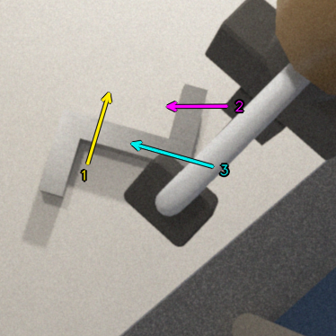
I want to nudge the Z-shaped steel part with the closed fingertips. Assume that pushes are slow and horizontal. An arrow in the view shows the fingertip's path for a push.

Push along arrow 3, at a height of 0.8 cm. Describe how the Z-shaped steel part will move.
It slides along with almost no turn.
